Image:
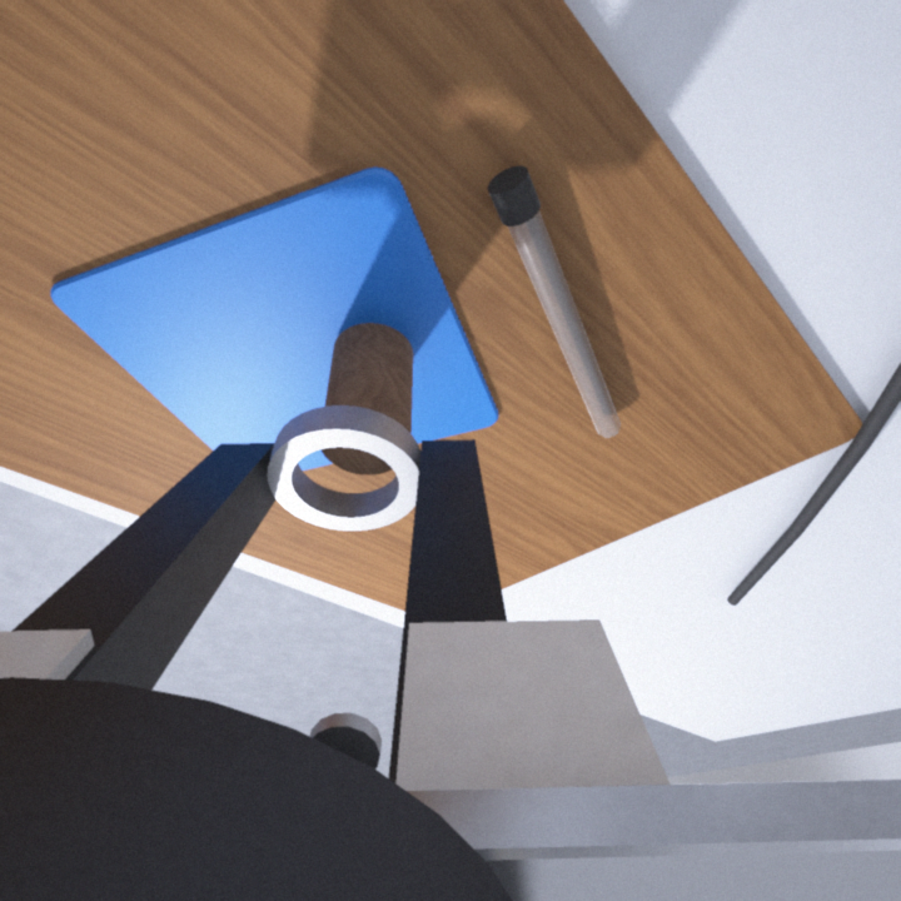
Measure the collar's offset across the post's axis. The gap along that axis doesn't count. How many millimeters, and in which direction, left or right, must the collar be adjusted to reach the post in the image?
3.8 mm, right

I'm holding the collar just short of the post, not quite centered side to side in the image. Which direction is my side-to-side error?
Leftward.

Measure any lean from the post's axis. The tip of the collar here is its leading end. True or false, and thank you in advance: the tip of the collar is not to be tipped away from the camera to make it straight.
True

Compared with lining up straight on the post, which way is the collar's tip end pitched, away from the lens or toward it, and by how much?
Away from the lens, 6.2°

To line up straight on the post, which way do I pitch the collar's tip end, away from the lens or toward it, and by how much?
Toward the lens, 6.2°
